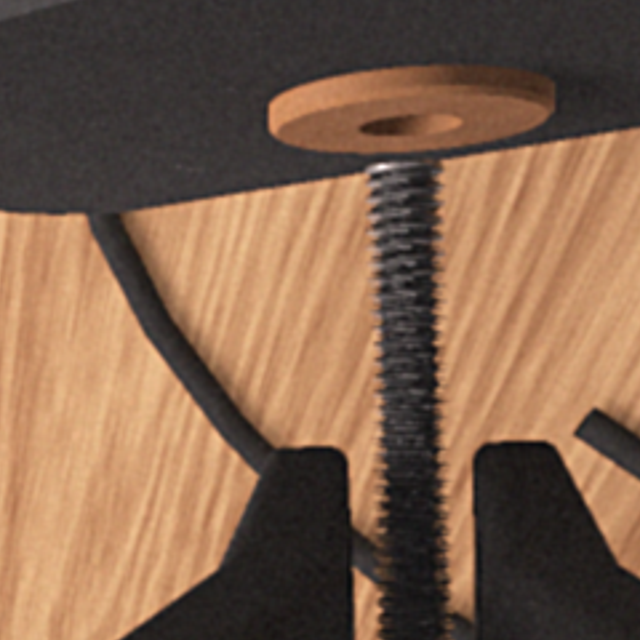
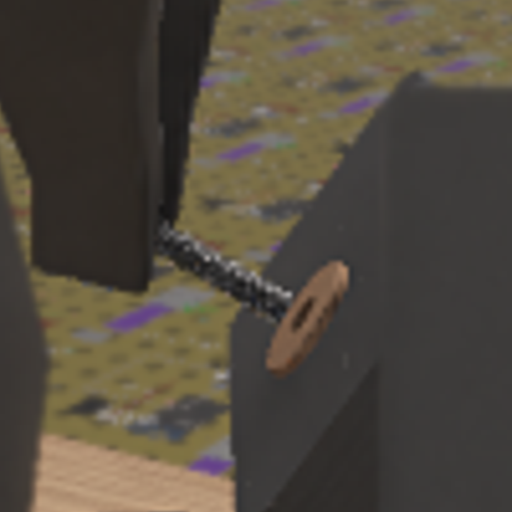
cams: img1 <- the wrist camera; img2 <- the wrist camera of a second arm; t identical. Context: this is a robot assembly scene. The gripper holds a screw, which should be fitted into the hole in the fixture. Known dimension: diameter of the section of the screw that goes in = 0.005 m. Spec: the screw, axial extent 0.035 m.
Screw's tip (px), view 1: (404, 165)
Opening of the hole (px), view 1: (409, 125)
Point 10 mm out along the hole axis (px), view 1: (414, 288)
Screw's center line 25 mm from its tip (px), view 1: (413, 567)
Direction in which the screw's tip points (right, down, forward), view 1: [-0.03, -1.00, -0.04]
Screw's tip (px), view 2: (284, 309)
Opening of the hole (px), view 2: (301, 315)
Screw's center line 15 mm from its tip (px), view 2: (184, 252)
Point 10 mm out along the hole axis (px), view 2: (238, 275)
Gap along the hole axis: 0.0022 m
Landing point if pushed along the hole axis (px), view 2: (297, 318)
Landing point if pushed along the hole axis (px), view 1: (403, 130)

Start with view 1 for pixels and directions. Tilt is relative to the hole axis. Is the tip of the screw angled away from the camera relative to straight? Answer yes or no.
no

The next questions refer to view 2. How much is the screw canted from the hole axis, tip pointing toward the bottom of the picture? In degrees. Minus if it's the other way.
-2

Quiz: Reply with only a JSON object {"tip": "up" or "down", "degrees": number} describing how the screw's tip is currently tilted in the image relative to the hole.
{"tip": "up", "degrees": 2}

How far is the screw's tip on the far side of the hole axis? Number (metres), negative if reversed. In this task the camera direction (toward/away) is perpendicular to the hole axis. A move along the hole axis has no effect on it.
0.0011

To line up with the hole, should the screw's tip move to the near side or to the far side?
Near side
